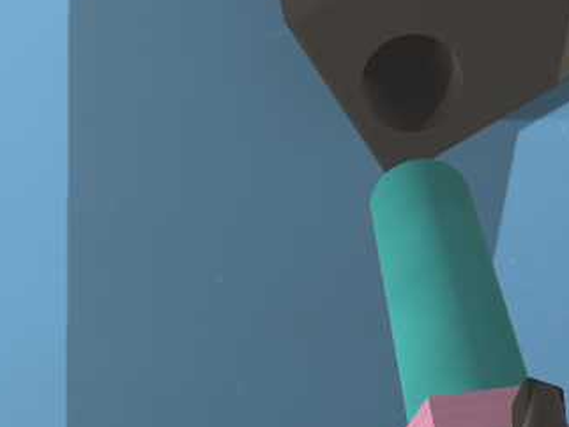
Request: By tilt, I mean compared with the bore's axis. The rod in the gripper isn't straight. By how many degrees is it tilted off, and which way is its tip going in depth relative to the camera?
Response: 5°, tip toward the camera
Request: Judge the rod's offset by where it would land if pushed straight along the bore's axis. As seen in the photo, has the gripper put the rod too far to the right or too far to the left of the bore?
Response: It has put it too far to the left.
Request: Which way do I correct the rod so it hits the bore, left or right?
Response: right
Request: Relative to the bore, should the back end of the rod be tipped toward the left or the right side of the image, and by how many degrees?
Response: Toward the right side, 4 degrees
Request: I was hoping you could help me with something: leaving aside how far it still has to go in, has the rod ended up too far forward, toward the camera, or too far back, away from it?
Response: back
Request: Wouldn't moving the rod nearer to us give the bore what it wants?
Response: Yes
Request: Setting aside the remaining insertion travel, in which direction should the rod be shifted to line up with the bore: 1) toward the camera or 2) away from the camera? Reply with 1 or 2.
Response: 1
